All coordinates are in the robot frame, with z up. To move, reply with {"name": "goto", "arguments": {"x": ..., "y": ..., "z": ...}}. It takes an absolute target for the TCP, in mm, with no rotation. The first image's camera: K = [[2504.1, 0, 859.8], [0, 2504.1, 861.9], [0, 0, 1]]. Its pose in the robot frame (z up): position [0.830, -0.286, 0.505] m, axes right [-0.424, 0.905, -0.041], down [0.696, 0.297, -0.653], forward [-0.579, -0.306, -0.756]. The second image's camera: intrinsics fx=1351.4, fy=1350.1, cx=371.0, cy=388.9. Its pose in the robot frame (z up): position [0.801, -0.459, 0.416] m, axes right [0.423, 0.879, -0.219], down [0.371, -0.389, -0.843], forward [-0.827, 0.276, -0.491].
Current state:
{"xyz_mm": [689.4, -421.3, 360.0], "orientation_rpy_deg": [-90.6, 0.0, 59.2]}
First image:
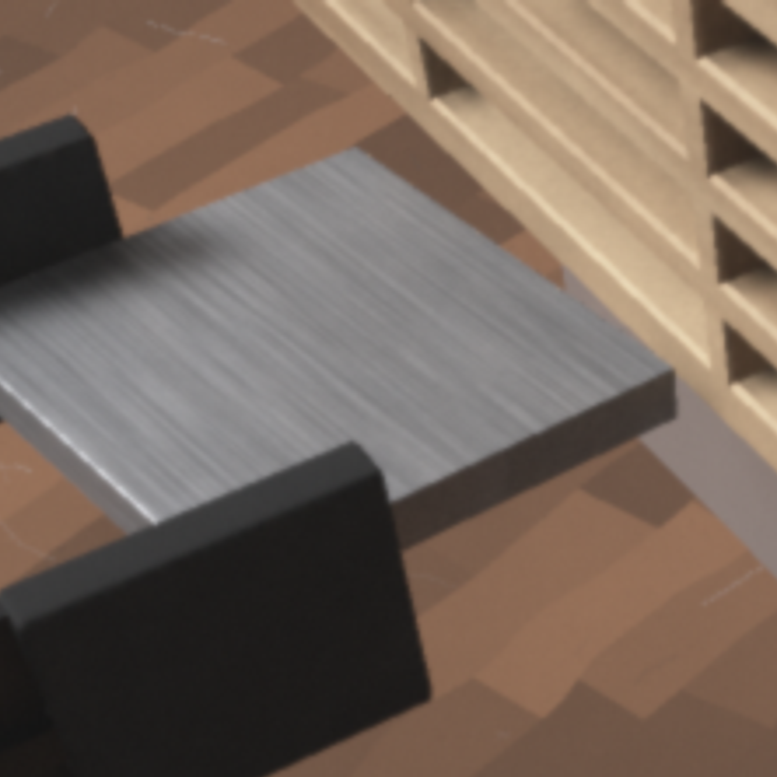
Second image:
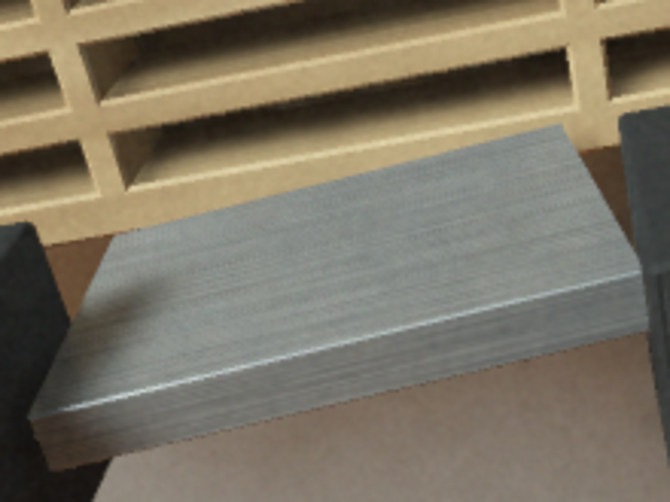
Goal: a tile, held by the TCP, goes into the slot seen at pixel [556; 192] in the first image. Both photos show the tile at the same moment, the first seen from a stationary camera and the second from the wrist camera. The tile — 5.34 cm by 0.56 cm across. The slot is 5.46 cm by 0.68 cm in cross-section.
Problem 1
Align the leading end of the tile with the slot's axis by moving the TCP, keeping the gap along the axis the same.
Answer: {"name": "goto", "arguments": {"x": 689.9, "y": -420.4, "z": 367.6}}
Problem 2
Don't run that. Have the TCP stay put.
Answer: {"name": "goto", "arguments": {"x": 689.4, "y": -421.3, "z": 360.0}}
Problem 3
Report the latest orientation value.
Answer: [-90.6, 0.0, 59.2]
